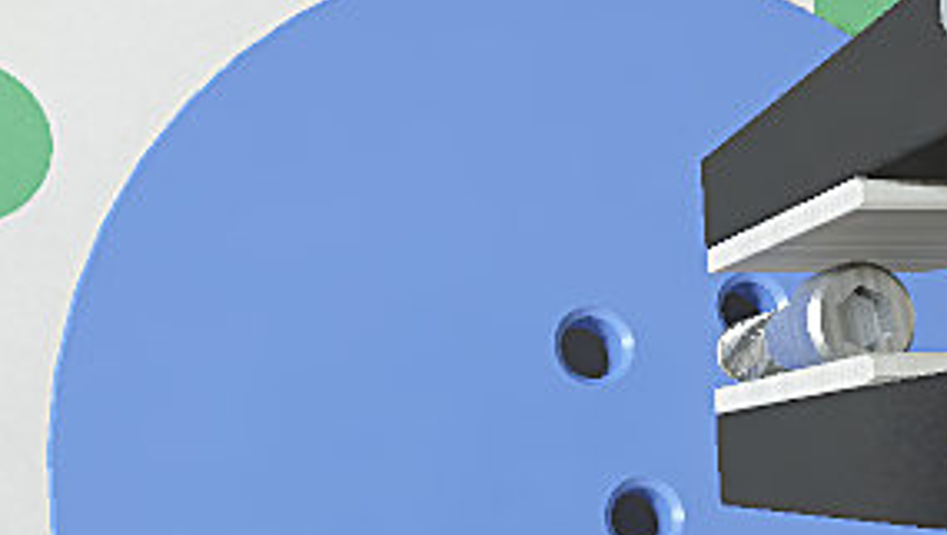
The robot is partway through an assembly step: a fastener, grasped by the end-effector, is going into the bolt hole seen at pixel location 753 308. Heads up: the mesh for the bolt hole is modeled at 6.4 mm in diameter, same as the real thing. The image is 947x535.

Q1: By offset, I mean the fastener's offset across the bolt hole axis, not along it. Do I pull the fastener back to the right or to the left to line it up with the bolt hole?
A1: right
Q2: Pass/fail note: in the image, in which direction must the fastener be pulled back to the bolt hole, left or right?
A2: Right
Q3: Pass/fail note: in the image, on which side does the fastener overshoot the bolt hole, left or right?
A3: Left
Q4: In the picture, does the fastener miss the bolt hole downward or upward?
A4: It misses downward in the picture.
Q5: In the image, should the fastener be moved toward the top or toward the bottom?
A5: Top
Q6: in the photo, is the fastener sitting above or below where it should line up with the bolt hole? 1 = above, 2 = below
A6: 2
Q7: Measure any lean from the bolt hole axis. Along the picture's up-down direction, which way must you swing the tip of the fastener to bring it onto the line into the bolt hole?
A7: Downward
